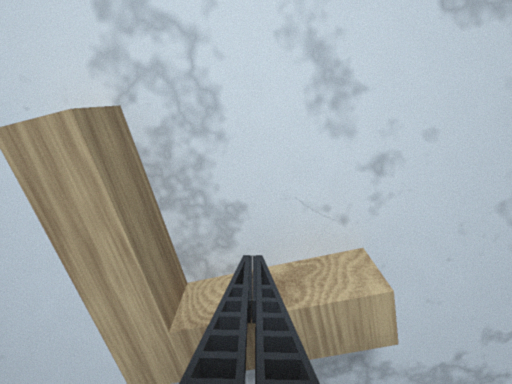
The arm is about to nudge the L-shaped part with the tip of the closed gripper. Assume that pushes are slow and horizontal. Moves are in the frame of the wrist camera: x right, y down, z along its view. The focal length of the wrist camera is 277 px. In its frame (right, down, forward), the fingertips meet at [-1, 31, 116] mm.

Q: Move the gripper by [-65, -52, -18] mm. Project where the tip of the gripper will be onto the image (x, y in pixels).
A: [69, 132]

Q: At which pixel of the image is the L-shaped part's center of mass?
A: [196, 279]

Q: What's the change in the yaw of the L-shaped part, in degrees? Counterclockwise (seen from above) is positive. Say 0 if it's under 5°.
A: 14
